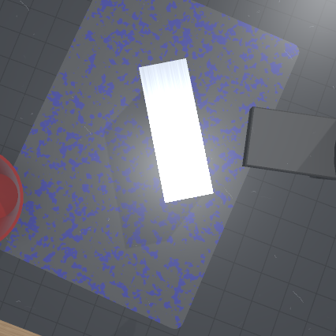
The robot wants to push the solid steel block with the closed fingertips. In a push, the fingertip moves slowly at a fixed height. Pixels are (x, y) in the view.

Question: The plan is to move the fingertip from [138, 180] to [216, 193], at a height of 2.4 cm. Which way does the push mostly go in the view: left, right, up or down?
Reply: right

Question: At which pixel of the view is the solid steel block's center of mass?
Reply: [175, 134]

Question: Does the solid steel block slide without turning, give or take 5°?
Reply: No.
